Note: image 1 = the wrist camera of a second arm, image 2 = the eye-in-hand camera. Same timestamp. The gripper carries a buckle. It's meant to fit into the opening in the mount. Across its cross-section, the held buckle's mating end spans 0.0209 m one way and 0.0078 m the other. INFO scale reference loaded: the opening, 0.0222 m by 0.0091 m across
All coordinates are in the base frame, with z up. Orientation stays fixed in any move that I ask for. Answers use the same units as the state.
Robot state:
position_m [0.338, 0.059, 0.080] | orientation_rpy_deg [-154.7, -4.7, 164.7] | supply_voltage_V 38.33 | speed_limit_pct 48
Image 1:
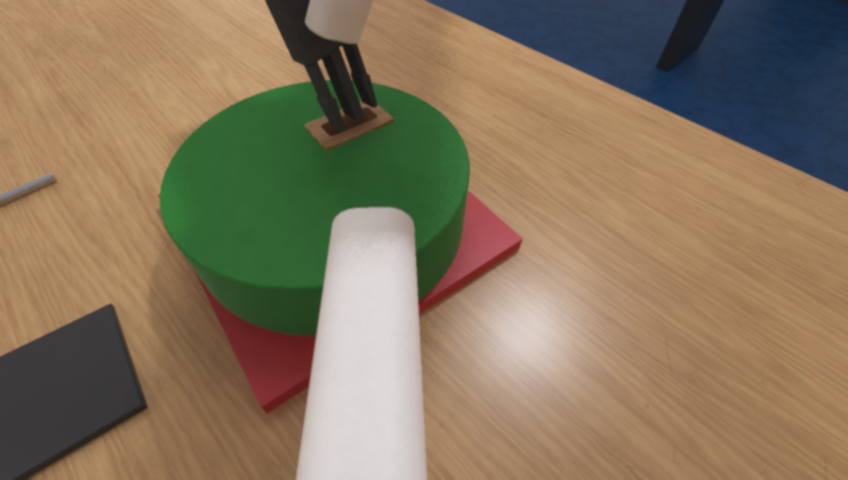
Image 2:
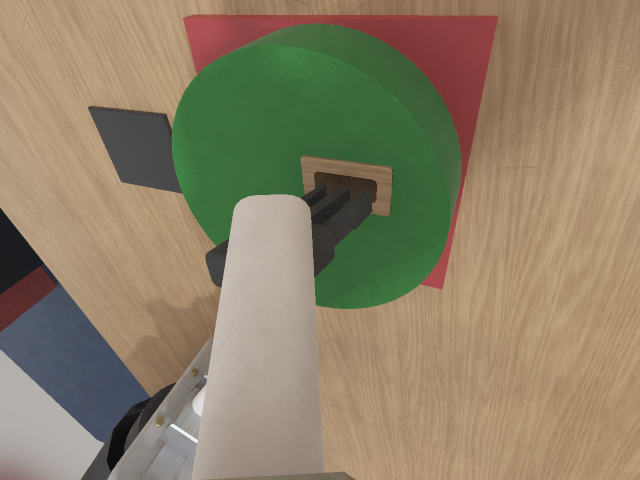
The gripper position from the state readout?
[0.338, 0.059, 0.080]

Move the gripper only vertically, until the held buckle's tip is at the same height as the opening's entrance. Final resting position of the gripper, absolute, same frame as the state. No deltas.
[0.338, 0.059, 0.077]
